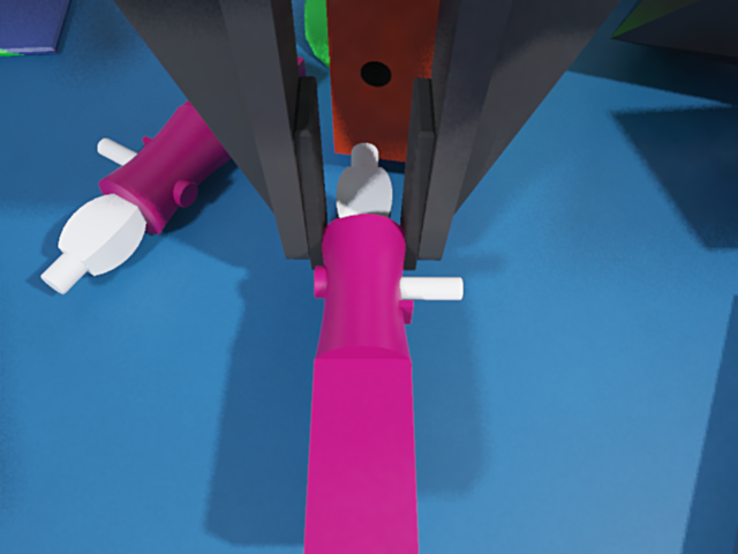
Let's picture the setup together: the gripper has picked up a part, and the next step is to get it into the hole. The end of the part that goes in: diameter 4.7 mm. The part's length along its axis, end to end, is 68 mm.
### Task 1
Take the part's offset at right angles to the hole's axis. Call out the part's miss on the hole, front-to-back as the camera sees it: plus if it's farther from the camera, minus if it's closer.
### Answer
+11 mm
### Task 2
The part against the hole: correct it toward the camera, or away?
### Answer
toward the camera
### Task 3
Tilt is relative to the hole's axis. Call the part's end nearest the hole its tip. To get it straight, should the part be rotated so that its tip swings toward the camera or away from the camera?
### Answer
Toward the camera
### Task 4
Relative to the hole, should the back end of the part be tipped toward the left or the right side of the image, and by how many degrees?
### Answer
Toward the left side, 9 degrees
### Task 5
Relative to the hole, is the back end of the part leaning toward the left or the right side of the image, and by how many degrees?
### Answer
Toward the right side, 9 degrees
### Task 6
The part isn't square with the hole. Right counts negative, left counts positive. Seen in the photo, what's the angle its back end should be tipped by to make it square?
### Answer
9°
